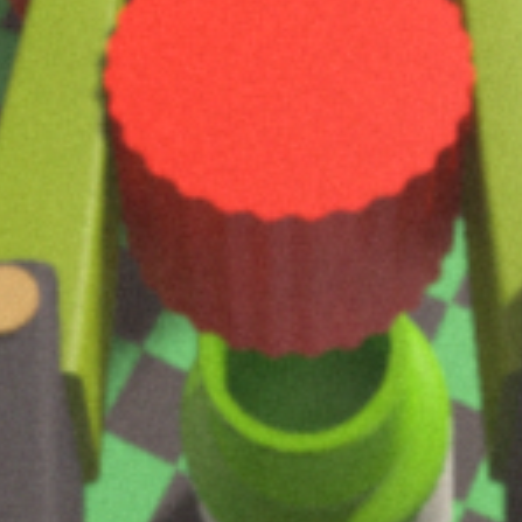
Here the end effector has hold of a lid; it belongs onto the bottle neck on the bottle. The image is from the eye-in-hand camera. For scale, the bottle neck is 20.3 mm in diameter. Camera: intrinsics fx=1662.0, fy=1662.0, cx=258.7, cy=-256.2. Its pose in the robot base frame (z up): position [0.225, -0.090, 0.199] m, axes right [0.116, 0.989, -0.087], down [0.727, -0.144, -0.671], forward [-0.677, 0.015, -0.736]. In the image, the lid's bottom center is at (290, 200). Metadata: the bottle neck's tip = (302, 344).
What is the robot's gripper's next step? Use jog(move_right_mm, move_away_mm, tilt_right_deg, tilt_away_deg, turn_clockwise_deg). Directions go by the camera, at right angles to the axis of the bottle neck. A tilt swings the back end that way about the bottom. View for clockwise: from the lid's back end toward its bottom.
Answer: jog(-0.9, 0.4, -5, -6, 0)
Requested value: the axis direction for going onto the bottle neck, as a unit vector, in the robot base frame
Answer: [0.00, 0.00, -1.00]
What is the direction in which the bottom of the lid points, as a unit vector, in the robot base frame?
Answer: [0.11, -0.08, -0.99]
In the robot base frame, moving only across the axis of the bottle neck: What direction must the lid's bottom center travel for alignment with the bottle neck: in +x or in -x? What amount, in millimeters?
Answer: 0.4 mm -x
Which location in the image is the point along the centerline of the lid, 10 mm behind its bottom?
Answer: (289, 125)
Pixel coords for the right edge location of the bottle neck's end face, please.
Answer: (405, 326)
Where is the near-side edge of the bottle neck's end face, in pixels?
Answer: (319, 449)
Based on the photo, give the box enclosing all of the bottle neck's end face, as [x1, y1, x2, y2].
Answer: [200, 246, 407, 450]
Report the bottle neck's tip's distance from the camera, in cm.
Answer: 16.5 cm
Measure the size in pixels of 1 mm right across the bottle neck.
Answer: 10.7
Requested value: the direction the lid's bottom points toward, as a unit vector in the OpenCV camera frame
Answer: [0.02, 0.76, 0.65]
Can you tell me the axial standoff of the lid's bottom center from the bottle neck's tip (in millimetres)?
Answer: 29.0
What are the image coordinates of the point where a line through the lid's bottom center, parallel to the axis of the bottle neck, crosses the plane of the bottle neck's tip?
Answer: (313, 347)
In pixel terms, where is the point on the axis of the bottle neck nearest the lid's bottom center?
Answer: (278, 197)
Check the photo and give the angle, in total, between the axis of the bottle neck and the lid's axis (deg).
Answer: 8
